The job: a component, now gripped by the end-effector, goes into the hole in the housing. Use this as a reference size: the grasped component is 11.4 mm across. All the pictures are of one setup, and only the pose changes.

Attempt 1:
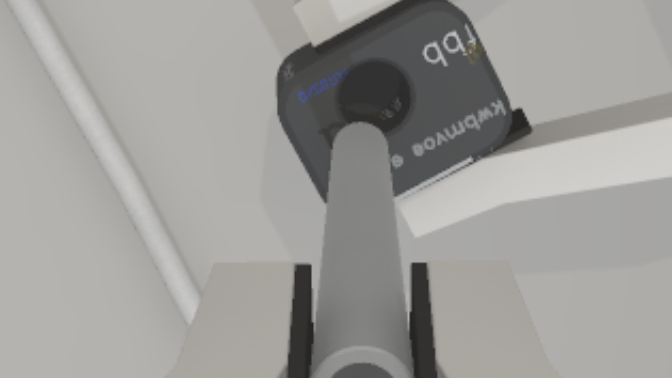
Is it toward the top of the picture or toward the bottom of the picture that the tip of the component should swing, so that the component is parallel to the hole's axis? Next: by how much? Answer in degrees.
0°
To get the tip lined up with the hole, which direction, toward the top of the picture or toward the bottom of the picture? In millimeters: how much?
up, 10.1 mm
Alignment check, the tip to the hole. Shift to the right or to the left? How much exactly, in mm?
right, 3.2 mm
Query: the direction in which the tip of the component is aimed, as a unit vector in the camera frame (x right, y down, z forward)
[0.00, -0.34, 0.94]

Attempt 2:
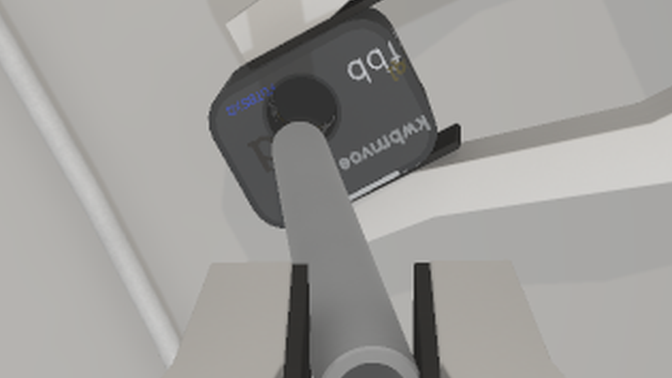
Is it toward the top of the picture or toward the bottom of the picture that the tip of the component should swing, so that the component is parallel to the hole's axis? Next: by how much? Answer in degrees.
0°
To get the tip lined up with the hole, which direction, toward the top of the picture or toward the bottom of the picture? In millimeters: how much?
up, 5.7 mm
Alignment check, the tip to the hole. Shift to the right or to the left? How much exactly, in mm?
right, 0.1 mm
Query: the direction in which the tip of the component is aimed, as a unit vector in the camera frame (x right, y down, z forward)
[-0.09, -0.34, 0.94]

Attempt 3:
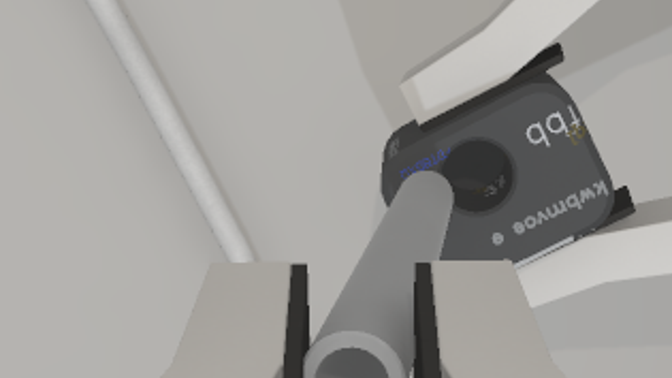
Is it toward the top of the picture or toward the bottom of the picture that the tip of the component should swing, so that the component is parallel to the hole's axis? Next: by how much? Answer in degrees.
up, 3°
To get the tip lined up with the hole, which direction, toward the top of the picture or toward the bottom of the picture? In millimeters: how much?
up, 4.2 mm
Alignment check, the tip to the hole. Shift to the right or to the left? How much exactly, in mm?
right, 10.5 mm
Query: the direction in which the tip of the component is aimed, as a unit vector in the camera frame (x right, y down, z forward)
[0.11, -0.26, 0.96]

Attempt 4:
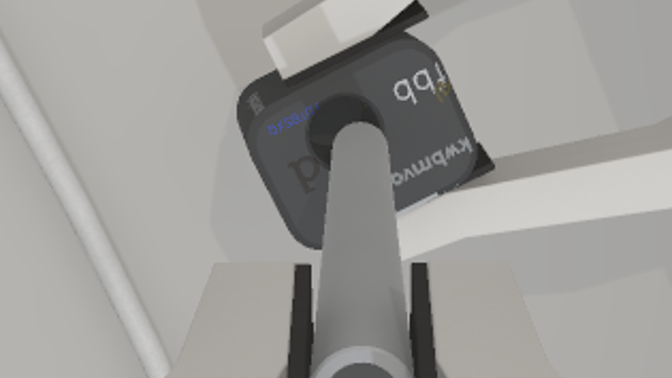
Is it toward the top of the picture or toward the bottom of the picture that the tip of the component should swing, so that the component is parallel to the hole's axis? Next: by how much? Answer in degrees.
up, 1°
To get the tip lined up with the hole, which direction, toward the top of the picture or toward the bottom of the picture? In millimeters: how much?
up, 3.1 mm
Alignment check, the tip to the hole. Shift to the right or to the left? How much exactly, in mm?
left, 2.8 mm
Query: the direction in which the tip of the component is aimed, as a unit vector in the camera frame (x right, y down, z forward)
[0.00, -0.34, 0.94]

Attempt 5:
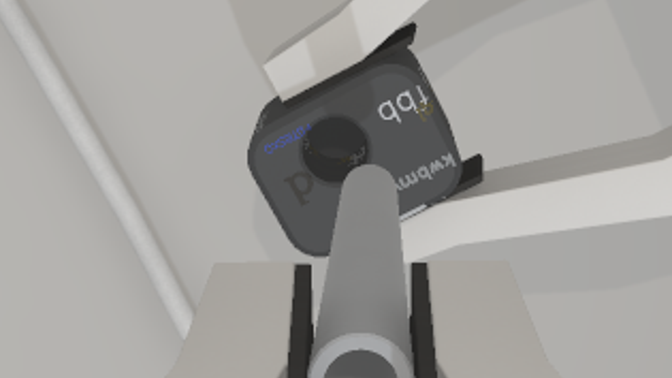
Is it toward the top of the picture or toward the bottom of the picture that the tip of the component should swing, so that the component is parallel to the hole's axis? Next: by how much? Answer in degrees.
up, 6°
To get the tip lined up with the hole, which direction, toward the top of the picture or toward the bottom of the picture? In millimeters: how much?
up, 2.9 mm
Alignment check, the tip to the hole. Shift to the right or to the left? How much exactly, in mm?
left, 7.4 mm
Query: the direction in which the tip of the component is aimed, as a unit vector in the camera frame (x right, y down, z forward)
[0.02, -0.27, 0.96]

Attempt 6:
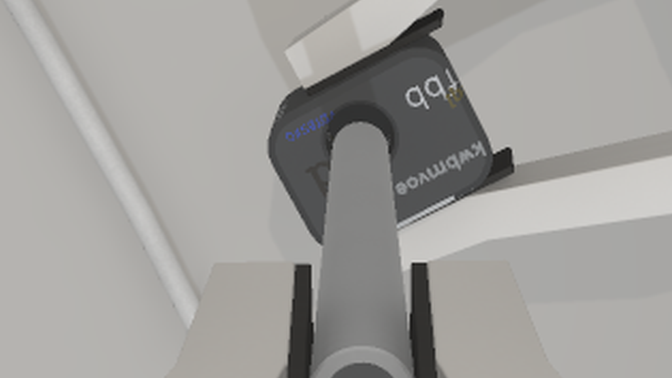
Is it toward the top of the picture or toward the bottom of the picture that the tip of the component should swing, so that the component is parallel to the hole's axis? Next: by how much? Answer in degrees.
0°
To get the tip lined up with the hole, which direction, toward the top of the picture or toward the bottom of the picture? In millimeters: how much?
0.0 mm
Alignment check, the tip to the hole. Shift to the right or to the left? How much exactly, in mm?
0.0 mm
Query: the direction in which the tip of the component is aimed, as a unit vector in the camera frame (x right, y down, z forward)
[0.00, -0.34, 0.94]

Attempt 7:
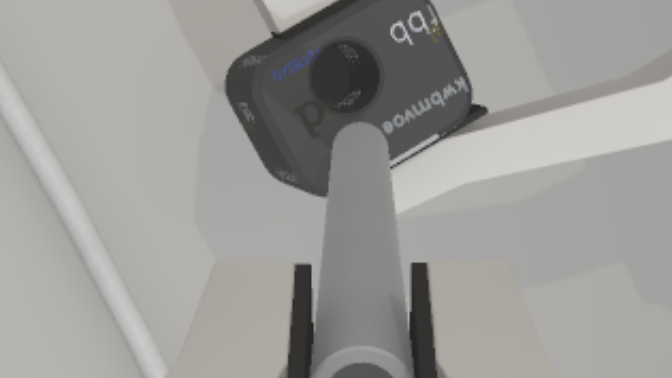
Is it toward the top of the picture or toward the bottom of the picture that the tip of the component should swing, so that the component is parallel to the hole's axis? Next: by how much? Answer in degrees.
down, 7°
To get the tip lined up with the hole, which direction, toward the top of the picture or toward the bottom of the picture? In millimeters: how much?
up, 14.5 mm
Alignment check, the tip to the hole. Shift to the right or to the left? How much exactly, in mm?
left, 0.2 mm
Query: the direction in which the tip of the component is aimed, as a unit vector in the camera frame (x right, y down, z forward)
[0.00, -0.34, 0.94]

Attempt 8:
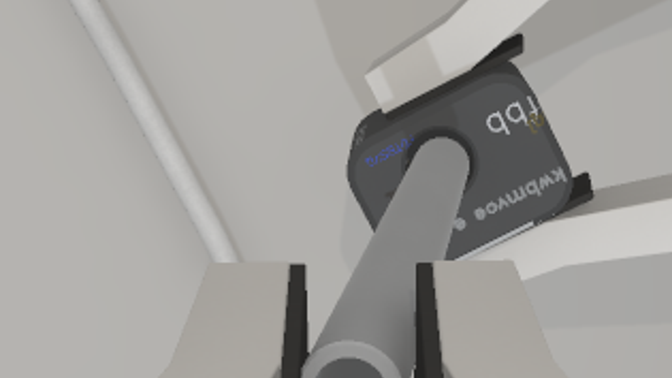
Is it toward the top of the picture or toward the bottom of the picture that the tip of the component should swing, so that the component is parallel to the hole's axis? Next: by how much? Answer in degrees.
up, 1°
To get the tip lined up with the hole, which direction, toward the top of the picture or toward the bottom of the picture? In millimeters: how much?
down, 1.9 mm
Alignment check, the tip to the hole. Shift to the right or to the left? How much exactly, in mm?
0.0 mm
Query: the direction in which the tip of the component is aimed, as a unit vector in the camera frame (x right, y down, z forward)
[0.13, -0.31, 0.94]
